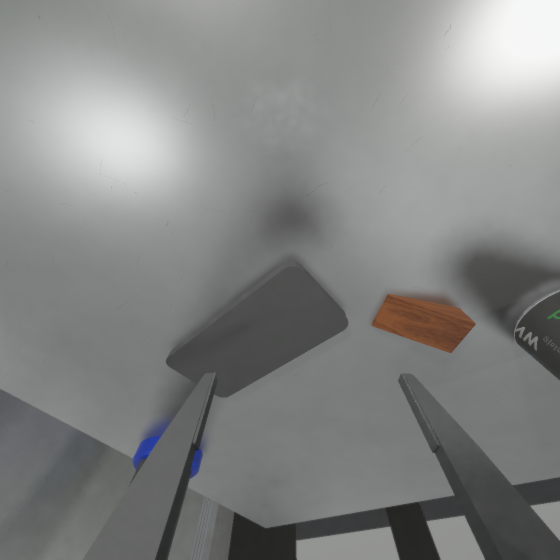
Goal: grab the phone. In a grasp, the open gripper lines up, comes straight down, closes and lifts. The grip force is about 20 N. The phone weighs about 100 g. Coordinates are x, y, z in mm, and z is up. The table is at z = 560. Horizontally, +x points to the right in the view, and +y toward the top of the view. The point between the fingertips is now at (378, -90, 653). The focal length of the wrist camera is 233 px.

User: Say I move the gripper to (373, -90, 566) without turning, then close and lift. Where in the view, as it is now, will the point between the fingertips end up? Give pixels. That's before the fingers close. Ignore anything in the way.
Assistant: (290, 278)

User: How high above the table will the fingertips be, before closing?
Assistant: 6 mm

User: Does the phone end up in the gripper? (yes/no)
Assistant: no
